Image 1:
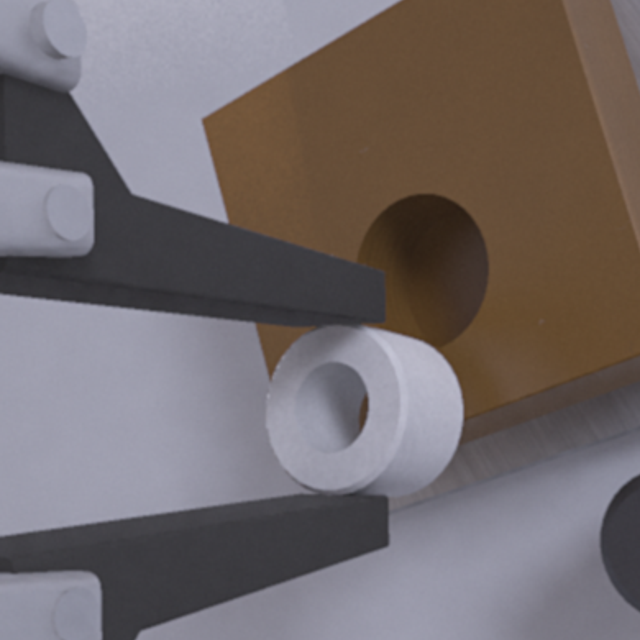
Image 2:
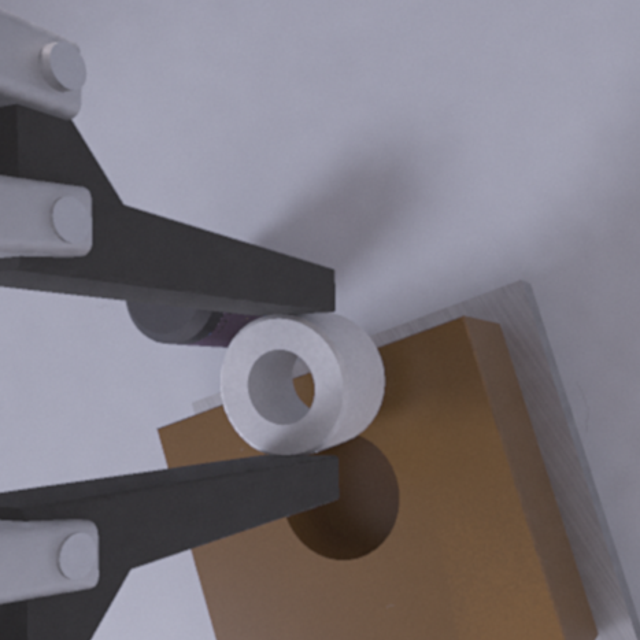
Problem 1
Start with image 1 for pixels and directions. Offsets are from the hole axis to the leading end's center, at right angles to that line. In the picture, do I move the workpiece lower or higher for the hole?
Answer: Move it higher in the picture.
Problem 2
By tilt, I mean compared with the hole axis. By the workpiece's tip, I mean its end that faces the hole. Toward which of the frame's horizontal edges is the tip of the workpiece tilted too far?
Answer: Toward the bottom edge
